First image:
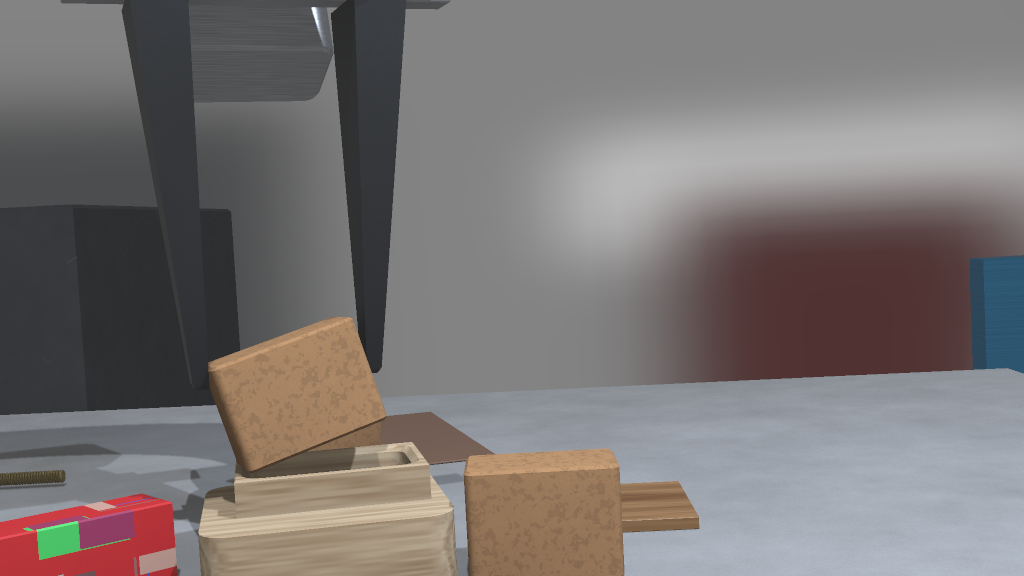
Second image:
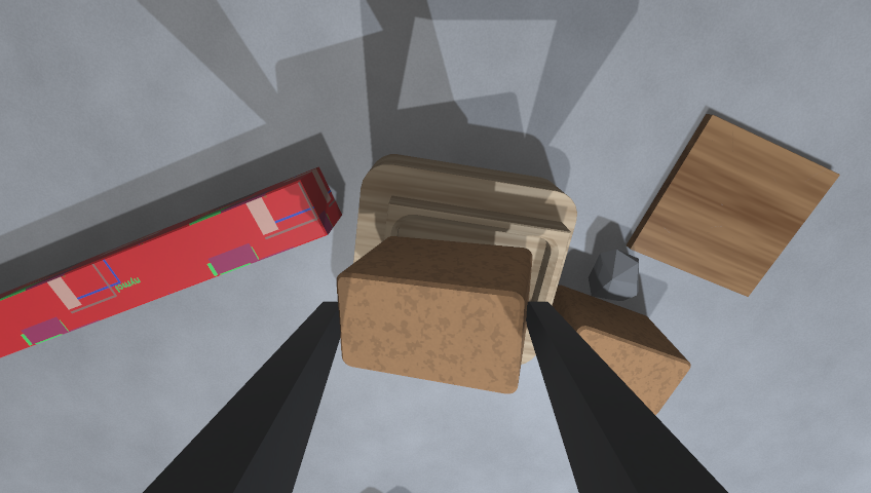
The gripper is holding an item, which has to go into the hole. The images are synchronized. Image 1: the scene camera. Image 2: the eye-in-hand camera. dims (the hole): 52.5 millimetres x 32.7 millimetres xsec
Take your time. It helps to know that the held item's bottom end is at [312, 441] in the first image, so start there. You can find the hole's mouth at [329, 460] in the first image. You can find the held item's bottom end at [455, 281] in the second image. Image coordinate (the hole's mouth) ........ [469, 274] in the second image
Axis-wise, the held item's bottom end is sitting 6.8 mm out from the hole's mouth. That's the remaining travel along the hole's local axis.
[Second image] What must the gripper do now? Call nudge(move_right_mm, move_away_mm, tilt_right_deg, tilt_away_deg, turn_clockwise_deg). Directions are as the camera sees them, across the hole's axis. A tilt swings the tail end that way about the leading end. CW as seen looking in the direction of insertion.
nudge(4.9, 1.5, 15, 5, 9)
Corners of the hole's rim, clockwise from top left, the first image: [248, 458], [402, 444], [415, 462], [247, 478]
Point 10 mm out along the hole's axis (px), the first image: [327, 430]
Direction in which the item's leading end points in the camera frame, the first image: [0.32, 0.94, 0.11]
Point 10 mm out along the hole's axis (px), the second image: [471, 288]
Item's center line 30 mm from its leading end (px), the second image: [429, 324]
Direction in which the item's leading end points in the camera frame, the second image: [0.27, -0.30, 0.92]
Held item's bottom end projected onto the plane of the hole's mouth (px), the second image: [454, 272]
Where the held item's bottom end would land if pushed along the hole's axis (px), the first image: [313, 462]
